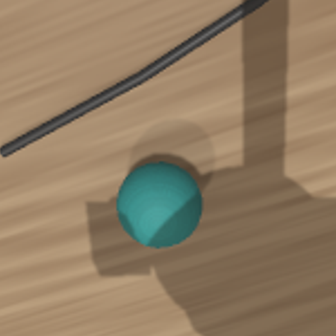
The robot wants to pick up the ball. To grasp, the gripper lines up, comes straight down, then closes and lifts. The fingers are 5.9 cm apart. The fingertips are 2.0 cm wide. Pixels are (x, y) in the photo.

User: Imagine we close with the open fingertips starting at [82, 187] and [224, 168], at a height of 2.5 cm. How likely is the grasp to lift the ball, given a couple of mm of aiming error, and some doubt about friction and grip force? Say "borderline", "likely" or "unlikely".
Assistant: borderline
